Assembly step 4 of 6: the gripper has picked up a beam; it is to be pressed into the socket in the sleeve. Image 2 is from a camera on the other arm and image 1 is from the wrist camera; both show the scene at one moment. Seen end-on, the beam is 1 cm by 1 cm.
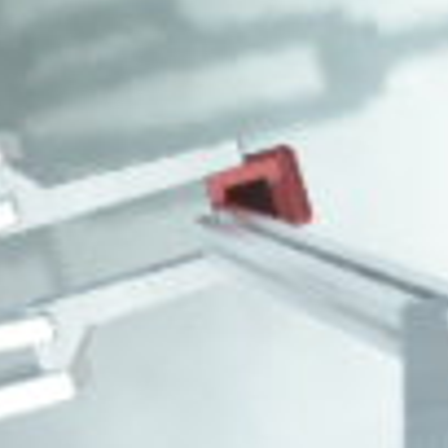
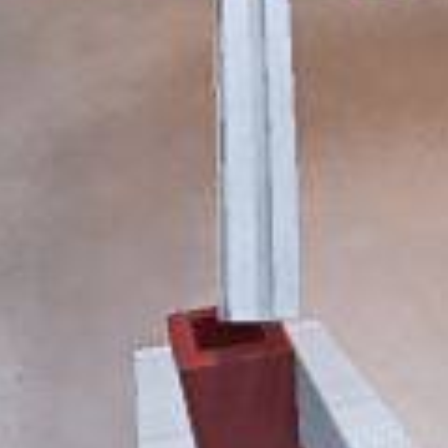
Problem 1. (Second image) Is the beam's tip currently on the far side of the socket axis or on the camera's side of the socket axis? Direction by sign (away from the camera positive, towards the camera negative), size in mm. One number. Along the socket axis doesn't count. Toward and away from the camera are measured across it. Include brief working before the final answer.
Leading end at (258,320), socket at (227,329)
Gap along the axis ≈ 5.2 mm
Pushed straight in, it lands at (260,350)
Its miss has a component of 24.3 px towards the camera
Scale that way ≈ 3.25 px/mm
Offset = 24.3 / 3.25 = 7.5 mm
Answer: -7.5
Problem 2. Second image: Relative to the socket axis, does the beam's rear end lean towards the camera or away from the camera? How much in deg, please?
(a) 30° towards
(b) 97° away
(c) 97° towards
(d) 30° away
d
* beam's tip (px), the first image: (218,232)
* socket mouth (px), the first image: (250,204)
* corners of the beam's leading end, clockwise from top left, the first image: (191,220), (231,204), (244,244), (205,261)
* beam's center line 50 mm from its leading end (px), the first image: (311,272)
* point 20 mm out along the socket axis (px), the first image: (236,215)
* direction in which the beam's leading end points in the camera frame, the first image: [-0.48, -0.09, 0.87]
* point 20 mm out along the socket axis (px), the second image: (213,212)
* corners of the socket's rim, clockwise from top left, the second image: (189,319), (254,308), (267,340), (198,352)
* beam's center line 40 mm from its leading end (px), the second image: (251,58)
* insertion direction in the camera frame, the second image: [0.15, 0.93, 0.34]
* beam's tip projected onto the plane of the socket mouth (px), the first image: (222,229)
